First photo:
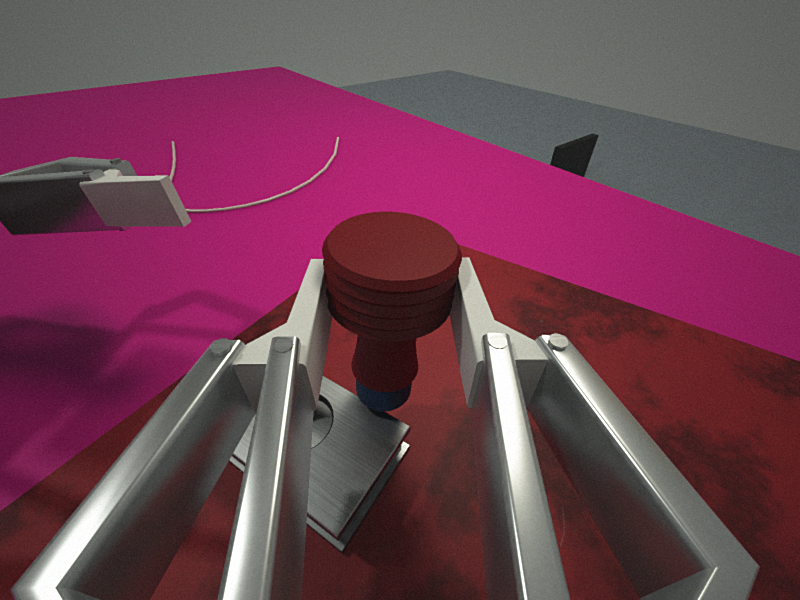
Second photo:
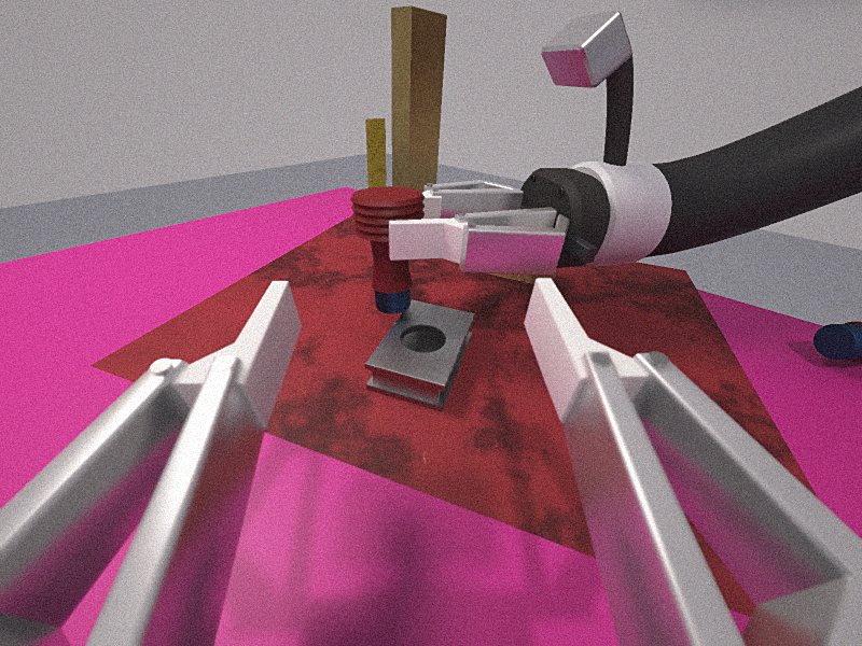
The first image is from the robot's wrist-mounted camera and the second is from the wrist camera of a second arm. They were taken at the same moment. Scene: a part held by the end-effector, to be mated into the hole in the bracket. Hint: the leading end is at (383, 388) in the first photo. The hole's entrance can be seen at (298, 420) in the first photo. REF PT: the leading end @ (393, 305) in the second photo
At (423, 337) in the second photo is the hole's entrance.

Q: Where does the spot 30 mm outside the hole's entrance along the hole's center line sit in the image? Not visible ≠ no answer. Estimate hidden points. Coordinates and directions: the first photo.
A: (284, 377)

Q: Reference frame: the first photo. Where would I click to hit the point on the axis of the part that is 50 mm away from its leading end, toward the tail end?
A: (389, 302)

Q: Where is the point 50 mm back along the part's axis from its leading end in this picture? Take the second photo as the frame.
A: (389, 235)

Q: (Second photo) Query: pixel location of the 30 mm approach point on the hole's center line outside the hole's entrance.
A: (425, 296)

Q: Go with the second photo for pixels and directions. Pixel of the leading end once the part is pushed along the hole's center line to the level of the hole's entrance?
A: (393, 309)

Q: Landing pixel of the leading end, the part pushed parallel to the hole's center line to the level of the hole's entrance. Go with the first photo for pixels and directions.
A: (383, 393)

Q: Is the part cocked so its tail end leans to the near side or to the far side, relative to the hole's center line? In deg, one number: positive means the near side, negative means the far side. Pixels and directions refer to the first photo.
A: -1

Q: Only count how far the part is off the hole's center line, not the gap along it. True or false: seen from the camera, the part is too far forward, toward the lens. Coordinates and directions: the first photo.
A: False
